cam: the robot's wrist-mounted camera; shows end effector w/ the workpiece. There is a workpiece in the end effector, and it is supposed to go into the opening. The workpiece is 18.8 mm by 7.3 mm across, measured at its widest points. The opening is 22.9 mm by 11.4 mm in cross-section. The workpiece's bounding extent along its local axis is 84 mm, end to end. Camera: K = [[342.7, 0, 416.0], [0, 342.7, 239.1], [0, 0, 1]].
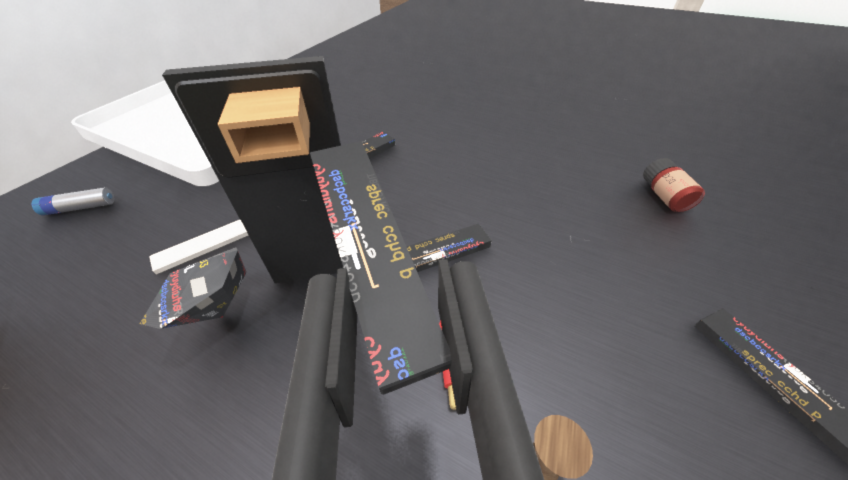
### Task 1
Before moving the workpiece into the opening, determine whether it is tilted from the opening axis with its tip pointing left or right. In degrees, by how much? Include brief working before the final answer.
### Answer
Tip at [337, 153]
50 mm back along its center line: [377, 264]
If it were straight, that would be at [345, 254]
The difference has a component of 35.6 px right
At about 3.54 px/mm, that's 35.6 / 3.54 = 10.1 mm
Its tail end leans asin(10.1 / 50) = 12° that way, so its tip points left
So: 12° left

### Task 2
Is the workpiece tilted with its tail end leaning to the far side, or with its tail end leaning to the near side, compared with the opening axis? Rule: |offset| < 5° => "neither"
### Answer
far side

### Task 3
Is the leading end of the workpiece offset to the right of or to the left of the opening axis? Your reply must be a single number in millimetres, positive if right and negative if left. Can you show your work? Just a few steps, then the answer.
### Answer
Tip at [337, 153], opening at [265, 140]
Gap along the axis ≈ 10.8 mm
Pushed straight in, it lands at [336, 138]
Its miss has a component of 70.3 px right
Scale that way ≈ 2.78 px/mm
Offset = 70.3 / 2.78 = 25.3 mm
So: 25.3

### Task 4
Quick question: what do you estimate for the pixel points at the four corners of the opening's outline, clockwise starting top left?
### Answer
[227, 129], [293, 122], [301, 149], [240, 156]

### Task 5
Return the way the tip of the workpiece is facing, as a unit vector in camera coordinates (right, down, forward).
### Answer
[-0.35, -0.78, 0.51]

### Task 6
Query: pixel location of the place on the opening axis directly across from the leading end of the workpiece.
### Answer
[262, 156]

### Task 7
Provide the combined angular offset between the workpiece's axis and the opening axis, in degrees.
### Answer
13
